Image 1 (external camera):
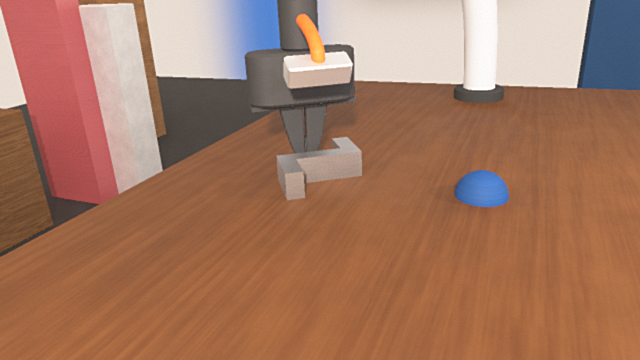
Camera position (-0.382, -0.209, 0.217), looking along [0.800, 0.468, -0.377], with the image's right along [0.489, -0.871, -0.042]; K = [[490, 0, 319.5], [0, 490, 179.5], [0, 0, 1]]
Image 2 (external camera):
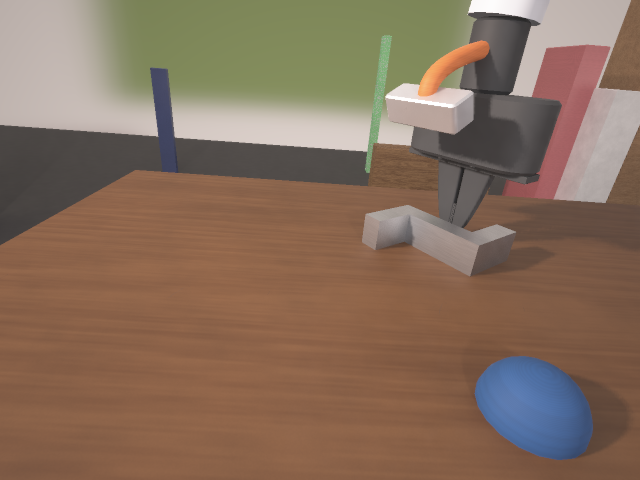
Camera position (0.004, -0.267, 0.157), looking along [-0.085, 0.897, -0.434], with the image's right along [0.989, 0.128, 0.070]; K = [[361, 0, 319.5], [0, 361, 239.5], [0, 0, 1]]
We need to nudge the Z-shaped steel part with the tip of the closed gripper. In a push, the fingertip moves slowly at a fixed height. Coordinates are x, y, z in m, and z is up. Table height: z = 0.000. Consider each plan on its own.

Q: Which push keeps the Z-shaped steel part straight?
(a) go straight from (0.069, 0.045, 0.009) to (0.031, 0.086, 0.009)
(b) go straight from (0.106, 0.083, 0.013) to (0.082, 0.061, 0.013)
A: (b)

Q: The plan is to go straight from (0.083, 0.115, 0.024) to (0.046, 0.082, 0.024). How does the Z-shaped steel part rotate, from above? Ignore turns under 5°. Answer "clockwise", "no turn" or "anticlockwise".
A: anticlockwise

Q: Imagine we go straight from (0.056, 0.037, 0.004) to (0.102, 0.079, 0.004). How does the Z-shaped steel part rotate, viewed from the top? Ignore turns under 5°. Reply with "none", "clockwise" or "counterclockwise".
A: none

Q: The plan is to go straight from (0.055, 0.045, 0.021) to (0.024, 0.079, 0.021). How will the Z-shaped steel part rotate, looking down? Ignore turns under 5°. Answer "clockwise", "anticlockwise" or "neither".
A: clockwise

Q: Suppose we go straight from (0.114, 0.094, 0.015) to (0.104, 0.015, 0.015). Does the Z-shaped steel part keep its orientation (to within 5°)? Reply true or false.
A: false

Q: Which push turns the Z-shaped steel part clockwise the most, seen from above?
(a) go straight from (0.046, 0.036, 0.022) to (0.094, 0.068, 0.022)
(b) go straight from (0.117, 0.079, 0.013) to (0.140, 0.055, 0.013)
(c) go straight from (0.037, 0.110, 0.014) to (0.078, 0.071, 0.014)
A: (b)
